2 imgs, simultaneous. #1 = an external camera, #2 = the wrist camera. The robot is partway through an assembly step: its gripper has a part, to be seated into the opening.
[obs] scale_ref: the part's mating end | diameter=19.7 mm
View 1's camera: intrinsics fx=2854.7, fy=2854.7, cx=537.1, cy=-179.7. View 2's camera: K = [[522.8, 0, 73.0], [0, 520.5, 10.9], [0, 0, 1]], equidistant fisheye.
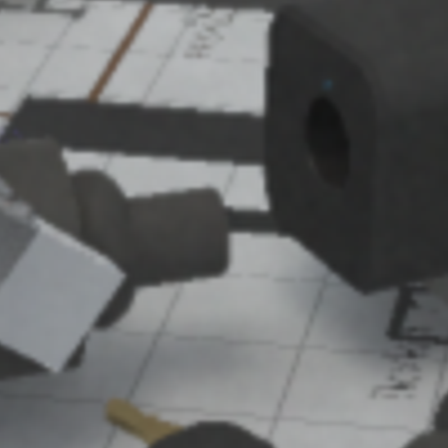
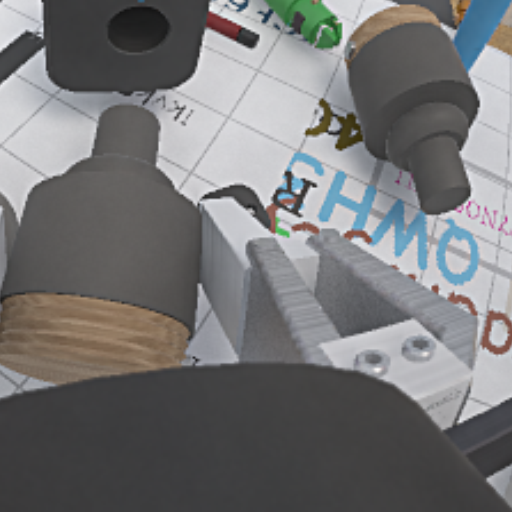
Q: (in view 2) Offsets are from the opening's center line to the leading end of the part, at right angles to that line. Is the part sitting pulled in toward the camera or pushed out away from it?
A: Pushed out away from the camera, 16.7 mm.
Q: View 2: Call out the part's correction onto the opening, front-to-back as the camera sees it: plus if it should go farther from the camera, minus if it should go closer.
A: -16.7 mm
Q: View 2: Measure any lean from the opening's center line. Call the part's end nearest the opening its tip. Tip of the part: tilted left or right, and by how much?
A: Right by 12°
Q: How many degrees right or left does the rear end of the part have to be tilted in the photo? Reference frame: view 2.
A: 12° right.
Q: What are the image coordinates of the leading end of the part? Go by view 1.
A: [219, 230]
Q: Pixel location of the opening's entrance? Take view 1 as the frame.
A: [326, 142]
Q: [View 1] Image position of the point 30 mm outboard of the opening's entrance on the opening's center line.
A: [202, 168]
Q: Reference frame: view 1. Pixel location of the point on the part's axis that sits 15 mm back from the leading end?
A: [151, 240]
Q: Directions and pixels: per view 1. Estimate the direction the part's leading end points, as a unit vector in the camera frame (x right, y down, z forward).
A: [0.93, -0.08, 0.35]
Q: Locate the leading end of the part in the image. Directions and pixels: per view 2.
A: [129, 122]
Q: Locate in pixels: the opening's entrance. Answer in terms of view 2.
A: [138, 31]
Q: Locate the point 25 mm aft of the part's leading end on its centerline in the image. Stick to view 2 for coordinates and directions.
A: [118, 190]
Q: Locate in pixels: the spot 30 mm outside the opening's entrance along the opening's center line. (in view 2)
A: [148, 101]
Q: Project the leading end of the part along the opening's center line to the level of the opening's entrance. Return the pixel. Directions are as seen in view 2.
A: [123, 69]
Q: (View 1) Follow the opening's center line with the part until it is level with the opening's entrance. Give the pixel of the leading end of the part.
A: [315, 209]
